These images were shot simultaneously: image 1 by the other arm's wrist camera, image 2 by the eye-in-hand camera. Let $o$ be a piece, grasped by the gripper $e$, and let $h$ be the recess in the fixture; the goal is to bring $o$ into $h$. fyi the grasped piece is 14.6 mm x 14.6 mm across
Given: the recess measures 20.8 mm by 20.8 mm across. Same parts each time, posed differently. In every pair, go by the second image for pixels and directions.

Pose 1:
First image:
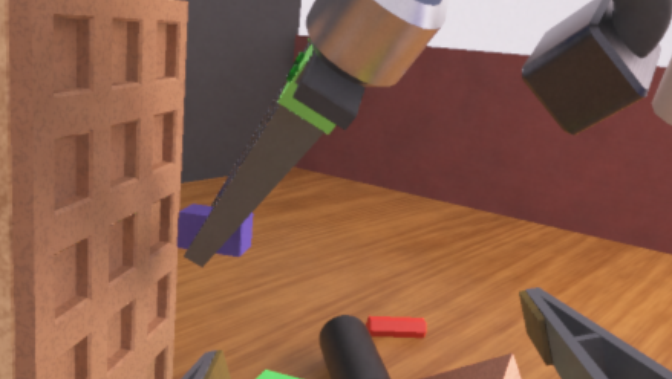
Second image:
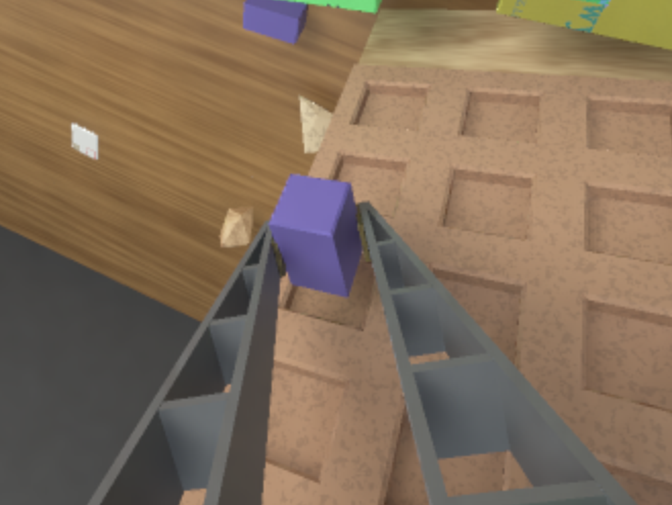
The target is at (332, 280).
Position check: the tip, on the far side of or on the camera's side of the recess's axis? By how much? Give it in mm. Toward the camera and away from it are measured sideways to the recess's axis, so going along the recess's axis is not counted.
camera's side, 1.9 mm
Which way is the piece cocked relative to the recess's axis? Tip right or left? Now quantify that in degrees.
0°

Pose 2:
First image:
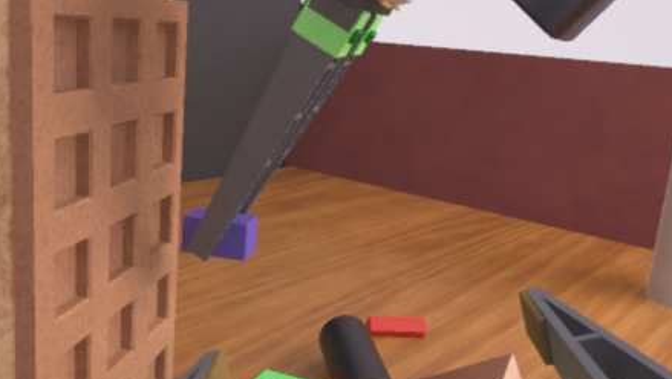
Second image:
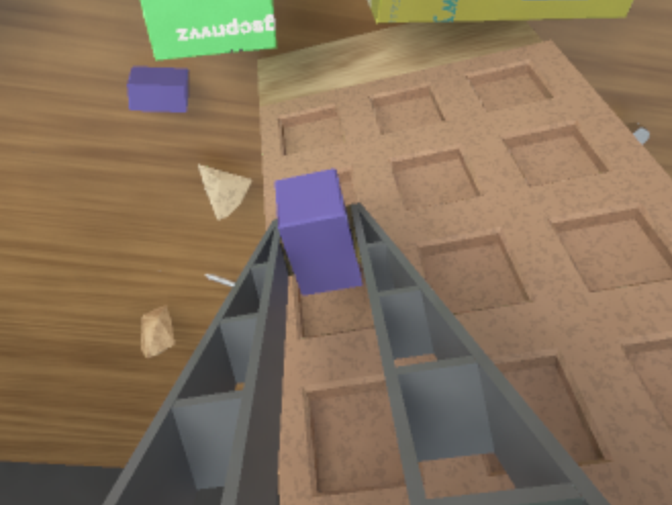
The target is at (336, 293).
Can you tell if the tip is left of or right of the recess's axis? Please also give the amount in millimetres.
0.0 mm
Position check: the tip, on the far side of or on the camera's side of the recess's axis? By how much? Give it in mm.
0.0 mm
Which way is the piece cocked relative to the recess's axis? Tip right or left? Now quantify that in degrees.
0°

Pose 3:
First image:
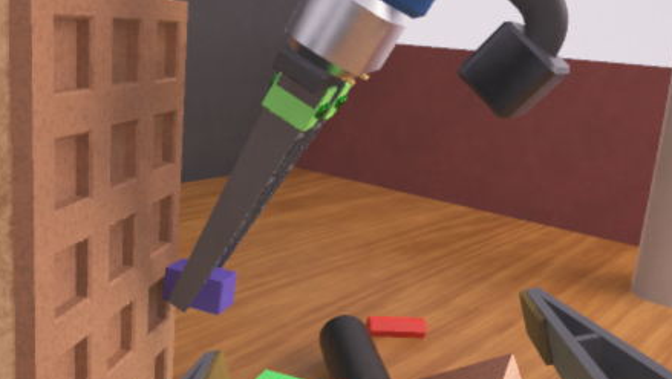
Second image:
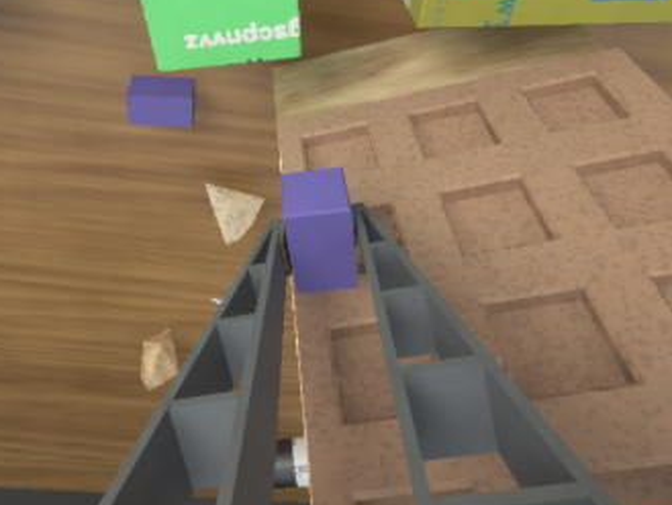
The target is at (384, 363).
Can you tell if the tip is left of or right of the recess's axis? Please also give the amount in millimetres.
left, 7.4 mm
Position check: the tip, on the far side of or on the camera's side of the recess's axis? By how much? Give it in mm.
far side, 26.5 mm
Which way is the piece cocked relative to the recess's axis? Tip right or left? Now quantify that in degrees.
left, 6°

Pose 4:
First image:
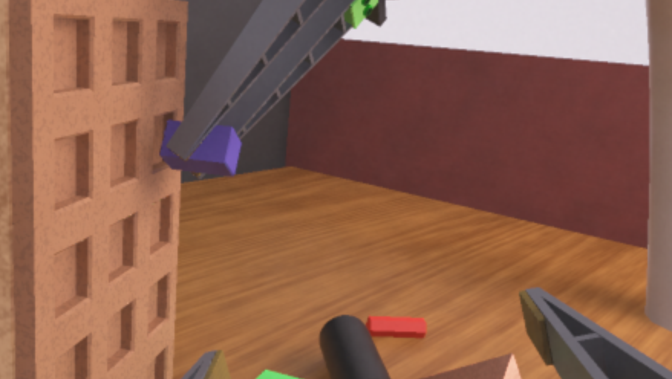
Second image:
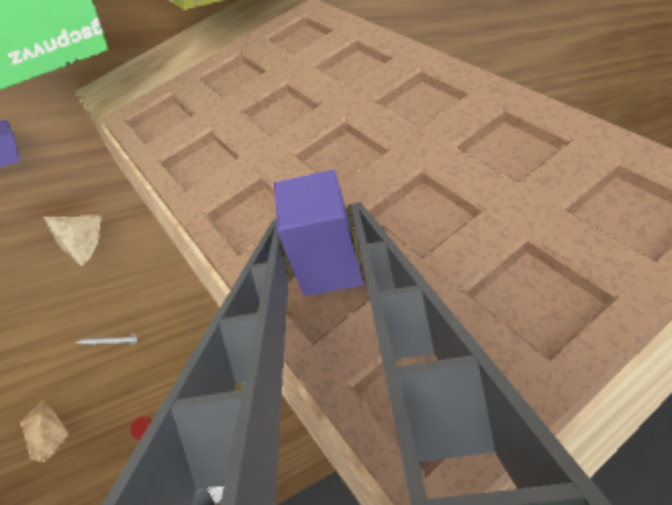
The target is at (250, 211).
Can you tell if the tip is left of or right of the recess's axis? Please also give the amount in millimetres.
right, 15.0 mm
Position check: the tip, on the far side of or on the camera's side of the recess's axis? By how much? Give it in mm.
camera's side, 30.6 mm
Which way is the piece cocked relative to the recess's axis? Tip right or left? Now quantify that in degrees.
right, 1°

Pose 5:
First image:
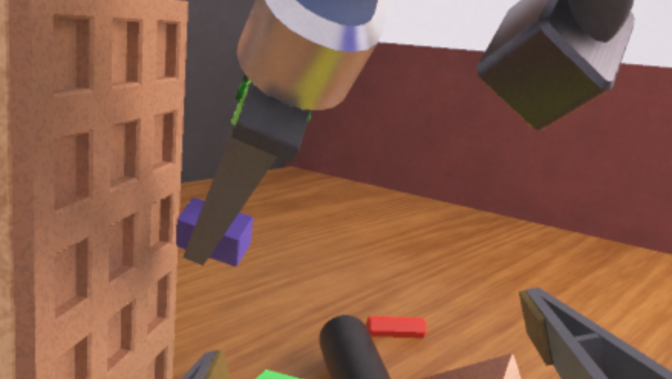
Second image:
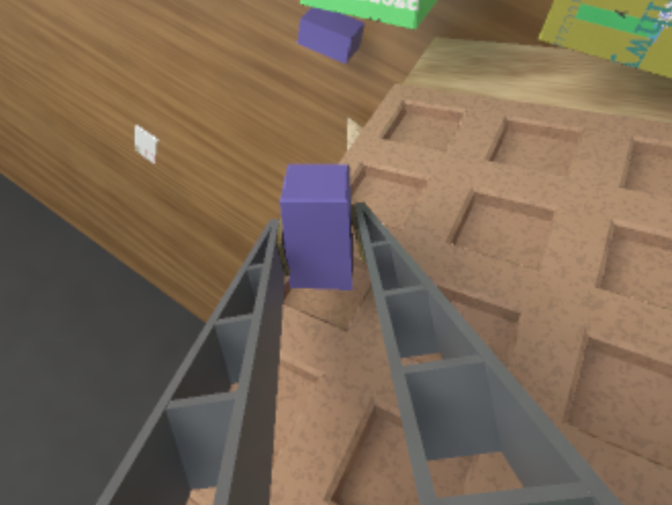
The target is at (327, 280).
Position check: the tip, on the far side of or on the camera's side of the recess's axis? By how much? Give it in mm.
camera's side, 4.4 mm
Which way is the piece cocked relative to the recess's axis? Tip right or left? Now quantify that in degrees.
left, 7°
